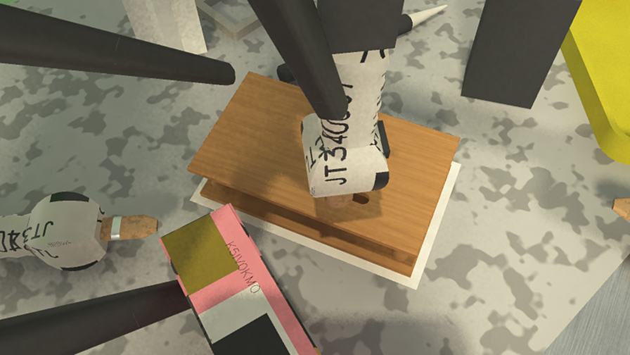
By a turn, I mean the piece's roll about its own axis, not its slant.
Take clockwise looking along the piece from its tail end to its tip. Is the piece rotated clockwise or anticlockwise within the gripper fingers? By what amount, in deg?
Anticlockwise, 27.2°
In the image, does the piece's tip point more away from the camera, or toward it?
Away
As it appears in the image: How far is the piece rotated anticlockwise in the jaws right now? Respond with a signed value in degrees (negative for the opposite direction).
27.2
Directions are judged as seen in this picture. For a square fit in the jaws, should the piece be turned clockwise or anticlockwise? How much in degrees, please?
Clockwise, 27.2°
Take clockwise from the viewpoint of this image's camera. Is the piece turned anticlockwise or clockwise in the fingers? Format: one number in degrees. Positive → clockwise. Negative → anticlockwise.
-27.2
